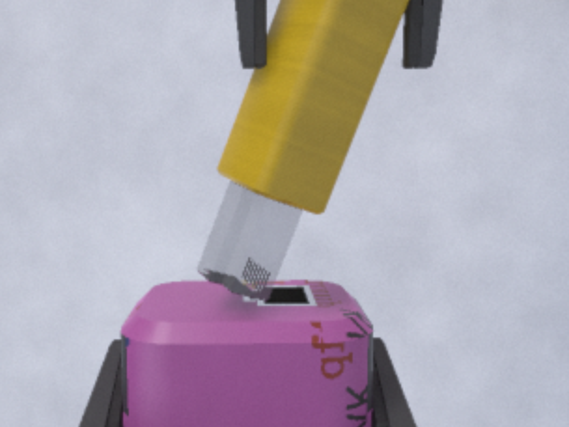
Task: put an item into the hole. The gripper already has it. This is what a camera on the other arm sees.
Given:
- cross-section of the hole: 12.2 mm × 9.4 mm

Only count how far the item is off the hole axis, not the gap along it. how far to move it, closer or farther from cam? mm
farther, 7 mm
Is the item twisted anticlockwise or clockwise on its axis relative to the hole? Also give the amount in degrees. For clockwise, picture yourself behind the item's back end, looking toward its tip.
27° anticlockwise
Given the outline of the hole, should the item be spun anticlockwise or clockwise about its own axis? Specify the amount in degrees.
27° clockwise
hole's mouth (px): (284, 295)
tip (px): (232, 284)
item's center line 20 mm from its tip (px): (279, 162)
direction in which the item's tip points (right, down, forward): [-0.36, 0.93, 0.12]
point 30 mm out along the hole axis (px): (285, 112)
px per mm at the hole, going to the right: 6.0
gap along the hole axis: 4 mm
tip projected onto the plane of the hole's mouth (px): (232, 306)
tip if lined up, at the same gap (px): (284, 274)
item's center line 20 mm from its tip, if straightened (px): (231, 154)
